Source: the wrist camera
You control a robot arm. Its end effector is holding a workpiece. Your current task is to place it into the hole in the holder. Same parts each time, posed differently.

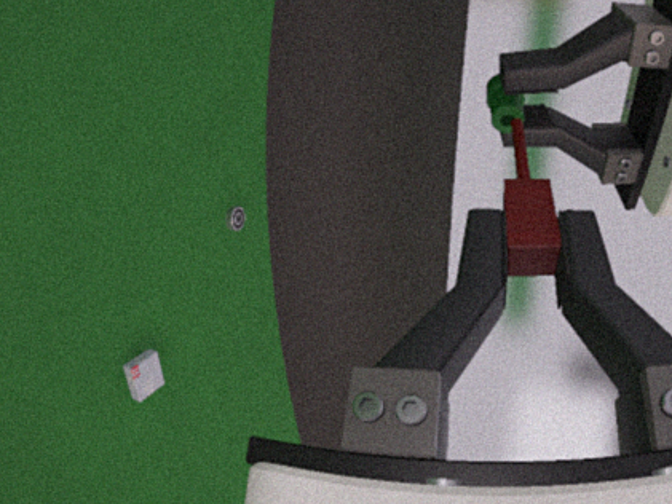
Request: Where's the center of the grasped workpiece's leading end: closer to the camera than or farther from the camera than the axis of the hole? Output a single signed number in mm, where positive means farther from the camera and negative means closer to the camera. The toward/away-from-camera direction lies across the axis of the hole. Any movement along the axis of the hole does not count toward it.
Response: 1
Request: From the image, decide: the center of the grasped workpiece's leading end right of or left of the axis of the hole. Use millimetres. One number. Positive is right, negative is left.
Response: 3
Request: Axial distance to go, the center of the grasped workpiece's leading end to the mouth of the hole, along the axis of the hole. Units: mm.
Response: 0 mm

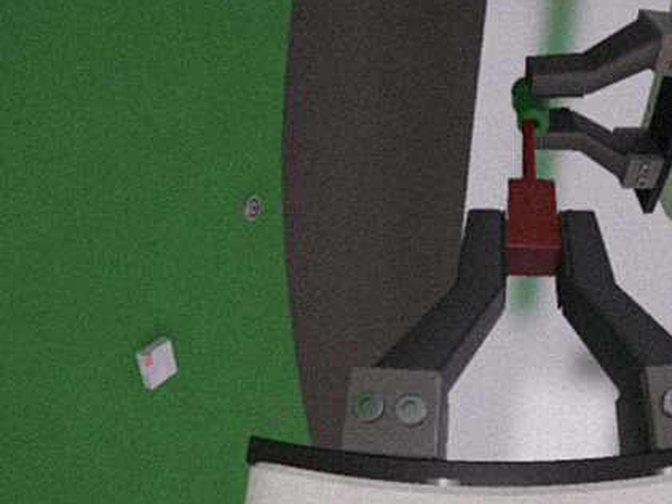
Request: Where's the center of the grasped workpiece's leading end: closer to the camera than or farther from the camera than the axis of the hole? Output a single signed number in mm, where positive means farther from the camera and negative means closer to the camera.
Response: -1
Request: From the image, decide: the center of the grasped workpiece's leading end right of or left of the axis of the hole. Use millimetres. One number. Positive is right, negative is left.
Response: -2
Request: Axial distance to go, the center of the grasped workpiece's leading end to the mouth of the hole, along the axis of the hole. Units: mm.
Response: 0 mm

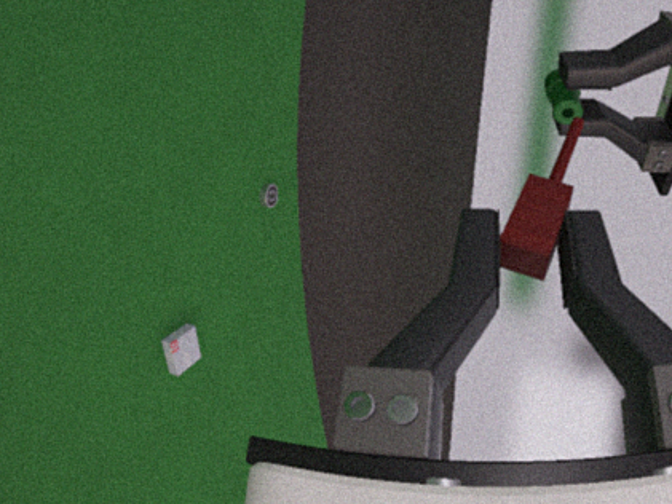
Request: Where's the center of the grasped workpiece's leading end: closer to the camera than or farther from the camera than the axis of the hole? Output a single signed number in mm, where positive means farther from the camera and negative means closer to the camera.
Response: -10
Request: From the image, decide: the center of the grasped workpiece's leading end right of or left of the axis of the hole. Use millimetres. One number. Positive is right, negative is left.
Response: 3
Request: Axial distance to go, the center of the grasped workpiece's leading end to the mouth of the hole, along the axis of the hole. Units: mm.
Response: 19 mm
